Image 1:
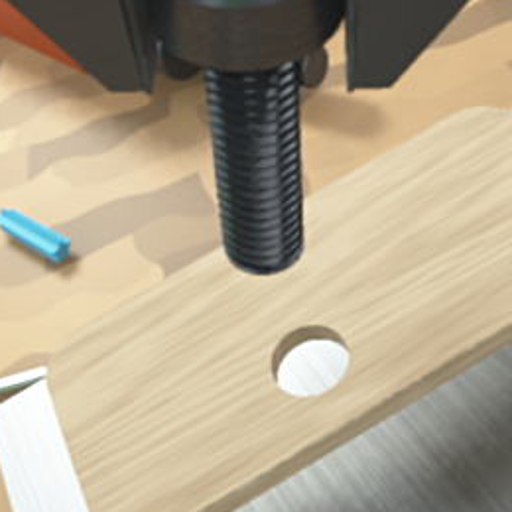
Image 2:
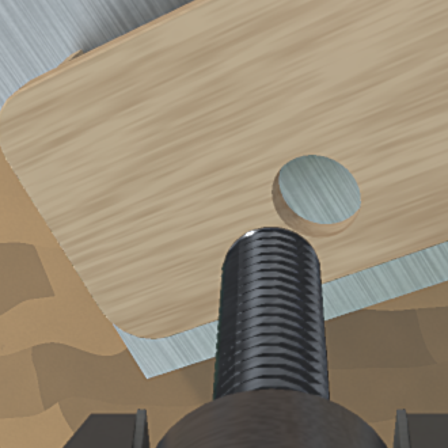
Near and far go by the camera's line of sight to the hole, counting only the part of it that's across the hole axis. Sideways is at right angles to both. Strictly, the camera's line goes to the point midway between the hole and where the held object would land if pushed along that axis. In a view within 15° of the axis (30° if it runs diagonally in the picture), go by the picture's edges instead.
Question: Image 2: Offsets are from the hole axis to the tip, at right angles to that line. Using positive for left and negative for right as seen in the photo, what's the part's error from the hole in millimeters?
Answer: +1.5 mm
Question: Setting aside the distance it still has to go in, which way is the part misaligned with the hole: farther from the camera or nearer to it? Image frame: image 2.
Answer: Nearer
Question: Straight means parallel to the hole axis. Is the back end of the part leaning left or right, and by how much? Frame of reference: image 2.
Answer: Right, 12°
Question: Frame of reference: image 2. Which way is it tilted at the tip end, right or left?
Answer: left
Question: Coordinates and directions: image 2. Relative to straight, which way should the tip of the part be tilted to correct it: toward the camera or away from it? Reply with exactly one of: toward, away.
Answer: toward
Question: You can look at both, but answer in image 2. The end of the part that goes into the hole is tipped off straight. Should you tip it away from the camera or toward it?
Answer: toward
